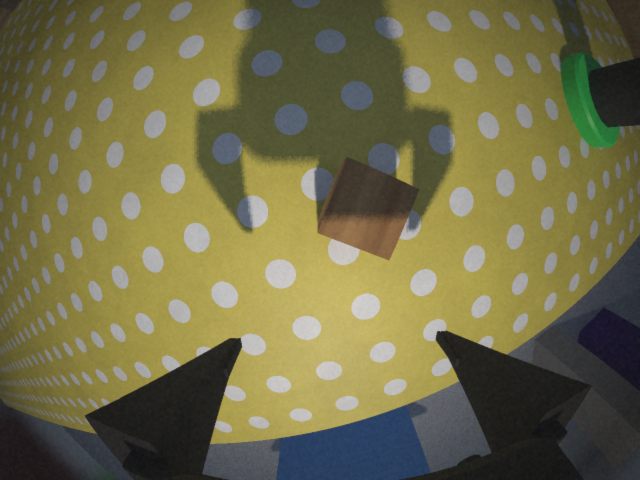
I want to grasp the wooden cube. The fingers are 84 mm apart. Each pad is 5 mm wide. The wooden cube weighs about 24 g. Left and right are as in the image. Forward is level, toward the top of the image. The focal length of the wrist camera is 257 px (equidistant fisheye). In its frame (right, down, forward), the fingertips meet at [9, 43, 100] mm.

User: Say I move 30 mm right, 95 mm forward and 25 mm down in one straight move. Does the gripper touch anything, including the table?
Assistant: No

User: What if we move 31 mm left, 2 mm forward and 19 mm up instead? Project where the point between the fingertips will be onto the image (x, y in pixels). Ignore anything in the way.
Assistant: [258, 367]

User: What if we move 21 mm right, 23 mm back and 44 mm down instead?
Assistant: [368, 331]

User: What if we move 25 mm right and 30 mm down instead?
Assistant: [383, 308]

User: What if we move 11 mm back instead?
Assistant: [340, 363]

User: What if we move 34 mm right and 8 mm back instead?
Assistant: [416, 352]

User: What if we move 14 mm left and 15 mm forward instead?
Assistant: [305, 311]
